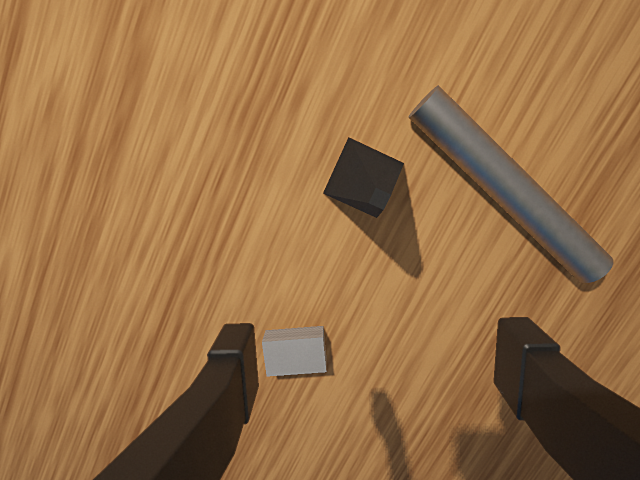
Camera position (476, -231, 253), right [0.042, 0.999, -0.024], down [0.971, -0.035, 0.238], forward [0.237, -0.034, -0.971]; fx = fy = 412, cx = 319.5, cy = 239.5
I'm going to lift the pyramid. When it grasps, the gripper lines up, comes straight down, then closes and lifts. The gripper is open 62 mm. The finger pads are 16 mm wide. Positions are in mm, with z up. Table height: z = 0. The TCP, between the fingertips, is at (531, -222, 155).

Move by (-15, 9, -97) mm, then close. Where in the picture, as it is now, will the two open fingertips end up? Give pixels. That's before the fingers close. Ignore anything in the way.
(308, 224) and (437, 220)

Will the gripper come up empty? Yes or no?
Yes
